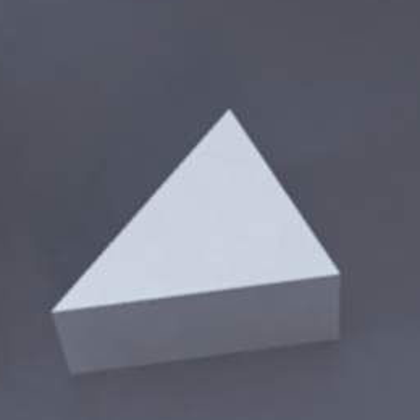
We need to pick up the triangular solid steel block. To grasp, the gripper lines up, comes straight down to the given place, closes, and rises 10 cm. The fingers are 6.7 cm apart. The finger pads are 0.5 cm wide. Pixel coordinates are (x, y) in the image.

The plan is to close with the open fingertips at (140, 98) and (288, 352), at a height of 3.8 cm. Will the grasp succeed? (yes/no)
no
